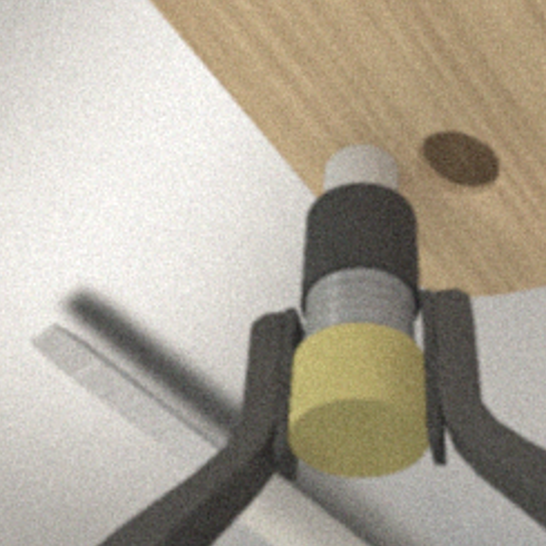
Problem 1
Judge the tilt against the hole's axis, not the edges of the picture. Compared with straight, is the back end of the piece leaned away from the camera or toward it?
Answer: Toward the camera
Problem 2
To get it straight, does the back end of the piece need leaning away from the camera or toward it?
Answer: Away from the camera
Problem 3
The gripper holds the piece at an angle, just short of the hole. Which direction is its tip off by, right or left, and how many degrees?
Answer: Left, 18.2 degrees
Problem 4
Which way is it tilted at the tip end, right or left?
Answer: left
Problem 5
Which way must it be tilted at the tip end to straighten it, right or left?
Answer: right
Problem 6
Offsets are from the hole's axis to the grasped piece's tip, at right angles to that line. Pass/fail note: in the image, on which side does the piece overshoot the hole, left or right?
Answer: Left
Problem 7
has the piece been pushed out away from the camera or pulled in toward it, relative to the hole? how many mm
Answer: pushed out away from the camera, 7.4 mm
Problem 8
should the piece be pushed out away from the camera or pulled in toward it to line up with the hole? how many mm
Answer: pulled in toward the camera, 7.4 mm
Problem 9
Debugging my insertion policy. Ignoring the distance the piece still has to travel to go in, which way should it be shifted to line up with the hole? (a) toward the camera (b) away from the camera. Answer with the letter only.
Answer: a
